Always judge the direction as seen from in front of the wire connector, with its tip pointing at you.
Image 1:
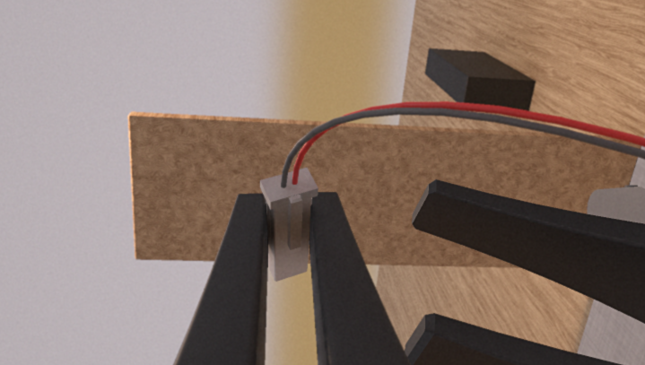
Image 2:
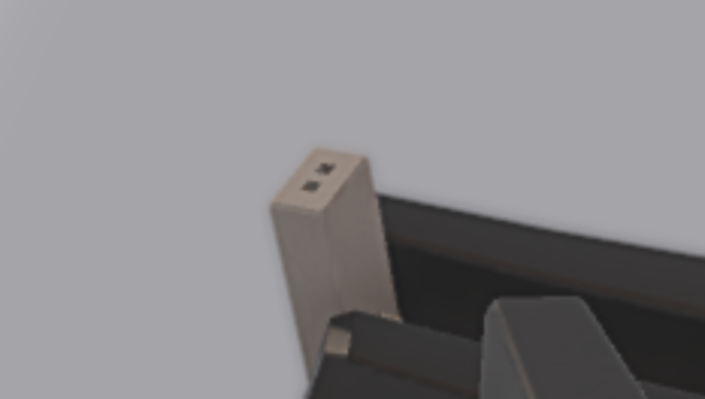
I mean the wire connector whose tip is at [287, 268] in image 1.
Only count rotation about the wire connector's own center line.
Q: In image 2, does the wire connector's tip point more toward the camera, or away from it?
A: toward

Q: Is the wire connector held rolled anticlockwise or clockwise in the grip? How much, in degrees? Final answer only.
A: 20° clockwise
